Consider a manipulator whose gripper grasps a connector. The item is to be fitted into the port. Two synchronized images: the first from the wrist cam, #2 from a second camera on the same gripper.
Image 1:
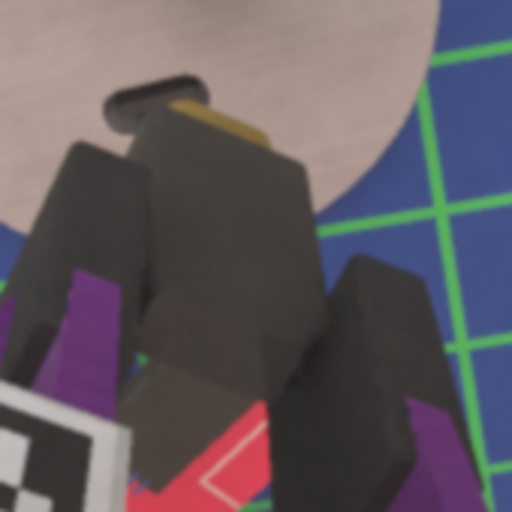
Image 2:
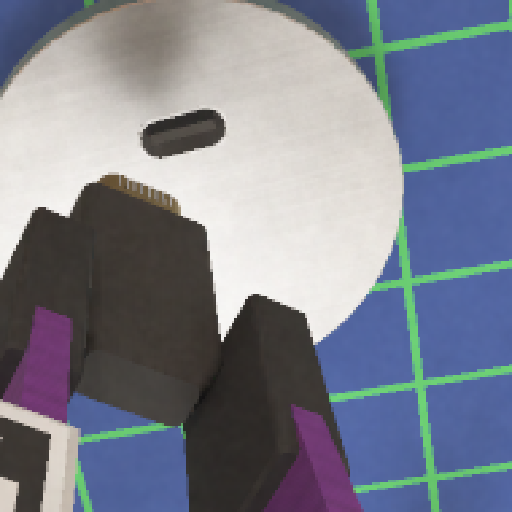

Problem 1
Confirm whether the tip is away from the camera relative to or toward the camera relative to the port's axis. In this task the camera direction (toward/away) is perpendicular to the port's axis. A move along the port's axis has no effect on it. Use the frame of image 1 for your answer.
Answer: Toward
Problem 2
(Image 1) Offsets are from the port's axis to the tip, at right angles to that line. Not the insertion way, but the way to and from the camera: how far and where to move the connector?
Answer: 4.8 mm farther from the camera
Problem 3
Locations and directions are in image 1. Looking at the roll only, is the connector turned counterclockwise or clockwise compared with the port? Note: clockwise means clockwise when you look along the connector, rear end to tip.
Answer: Clockwise
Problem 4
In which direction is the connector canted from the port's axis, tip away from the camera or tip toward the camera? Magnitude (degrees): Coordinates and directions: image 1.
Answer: Away, 3°
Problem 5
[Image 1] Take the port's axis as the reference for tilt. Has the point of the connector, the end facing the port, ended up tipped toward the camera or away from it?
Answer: Away from it
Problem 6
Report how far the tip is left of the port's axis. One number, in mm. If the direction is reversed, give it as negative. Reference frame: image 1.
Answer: -8.4
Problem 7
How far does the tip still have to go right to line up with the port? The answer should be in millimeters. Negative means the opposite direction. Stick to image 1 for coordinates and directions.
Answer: -8.4
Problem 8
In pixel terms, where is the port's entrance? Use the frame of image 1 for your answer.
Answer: [156, 105]
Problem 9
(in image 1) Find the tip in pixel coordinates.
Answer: [215, 136]
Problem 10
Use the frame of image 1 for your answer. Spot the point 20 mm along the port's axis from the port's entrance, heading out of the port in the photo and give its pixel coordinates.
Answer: [149, 173]
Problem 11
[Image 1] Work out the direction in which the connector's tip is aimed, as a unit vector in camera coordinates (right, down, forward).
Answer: [0.00, -0.28, 0.96]
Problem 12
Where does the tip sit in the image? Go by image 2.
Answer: [136, 200]
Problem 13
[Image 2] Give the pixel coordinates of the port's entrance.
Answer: [183, 133]
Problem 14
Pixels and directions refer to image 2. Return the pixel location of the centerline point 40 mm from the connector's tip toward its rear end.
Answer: [136, 356]
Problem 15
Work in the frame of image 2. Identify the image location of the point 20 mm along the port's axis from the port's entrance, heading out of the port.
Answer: [188, 181]
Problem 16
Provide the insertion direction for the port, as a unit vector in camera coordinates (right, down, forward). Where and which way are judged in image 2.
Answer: [0.00, -0.32, 0.95]
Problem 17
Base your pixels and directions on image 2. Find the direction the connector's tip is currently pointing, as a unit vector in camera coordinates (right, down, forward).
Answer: [0.00, -0.36, 0.93]
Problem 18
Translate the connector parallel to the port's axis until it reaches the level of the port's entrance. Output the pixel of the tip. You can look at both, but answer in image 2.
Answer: [137, 155]
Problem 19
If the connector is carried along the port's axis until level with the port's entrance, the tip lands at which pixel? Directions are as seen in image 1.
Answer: [215, 77]
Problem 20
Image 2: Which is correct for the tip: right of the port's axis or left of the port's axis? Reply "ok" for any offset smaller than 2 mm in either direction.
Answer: Left
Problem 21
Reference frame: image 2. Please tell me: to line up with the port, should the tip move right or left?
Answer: Right
